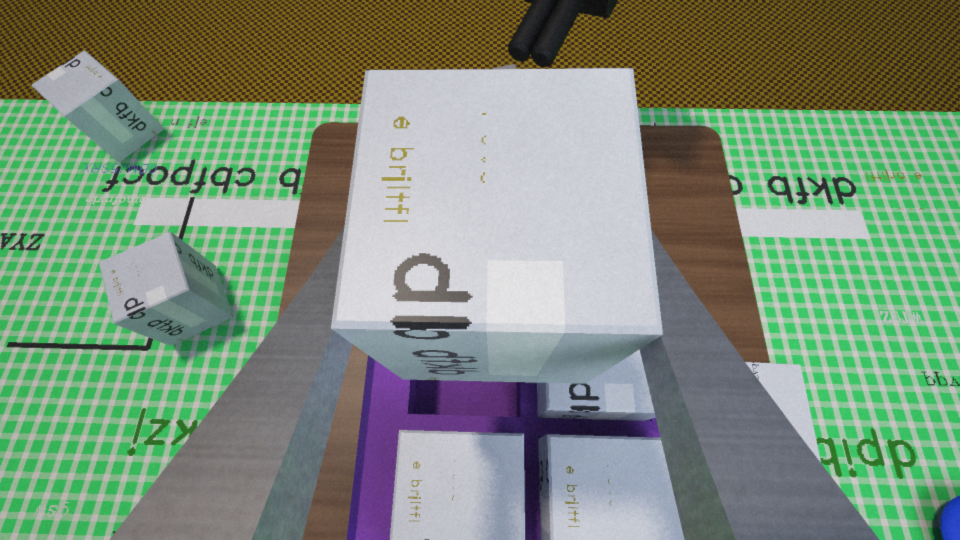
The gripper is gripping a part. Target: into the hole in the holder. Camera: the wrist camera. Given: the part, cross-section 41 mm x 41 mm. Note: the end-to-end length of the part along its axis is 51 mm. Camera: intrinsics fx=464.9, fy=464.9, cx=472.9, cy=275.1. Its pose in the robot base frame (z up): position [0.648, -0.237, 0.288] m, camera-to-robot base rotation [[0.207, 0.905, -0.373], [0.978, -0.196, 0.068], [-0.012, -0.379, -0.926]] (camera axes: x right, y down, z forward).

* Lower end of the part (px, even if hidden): [494, 295]
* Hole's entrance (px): [465, 359]
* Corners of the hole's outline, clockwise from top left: [416, 306], [519, 309], [520, 417], [407, 413]
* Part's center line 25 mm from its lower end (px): [495, 256]
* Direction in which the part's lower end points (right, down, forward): [0.04, 0.34, 0.94]
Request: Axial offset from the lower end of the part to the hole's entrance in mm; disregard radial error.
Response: Can't tell exactly when looking along the axis: roughly 61 to 81 mm. A side view would help.
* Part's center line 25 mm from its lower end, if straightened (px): [498, 250]
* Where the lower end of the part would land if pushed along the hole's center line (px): [488, 360]
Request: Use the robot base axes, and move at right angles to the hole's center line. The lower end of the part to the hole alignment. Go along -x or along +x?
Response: -x
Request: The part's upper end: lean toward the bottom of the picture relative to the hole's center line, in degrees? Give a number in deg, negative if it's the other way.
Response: 2.4
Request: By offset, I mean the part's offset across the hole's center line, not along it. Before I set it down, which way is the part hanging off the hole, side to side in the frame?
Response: Right
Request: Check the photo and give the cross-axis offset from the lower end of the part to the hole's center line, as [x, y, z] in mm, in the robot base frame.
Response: [-2.3, -8.6, 0.0]
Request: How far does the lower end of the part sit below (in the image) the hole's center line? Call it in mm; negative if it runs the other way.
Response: 0
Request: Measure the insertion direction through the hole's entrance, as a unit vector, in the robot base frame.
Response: [0.00, 0.00, -1.00]
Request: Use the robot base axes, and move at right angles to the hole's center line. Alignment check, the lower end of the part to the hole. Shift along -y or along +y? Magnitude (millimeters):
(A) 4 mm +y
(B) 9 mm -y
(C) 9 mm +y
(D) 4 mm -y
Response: B
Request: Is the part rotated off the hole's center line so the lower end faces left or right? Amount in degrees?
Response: 1.6° right
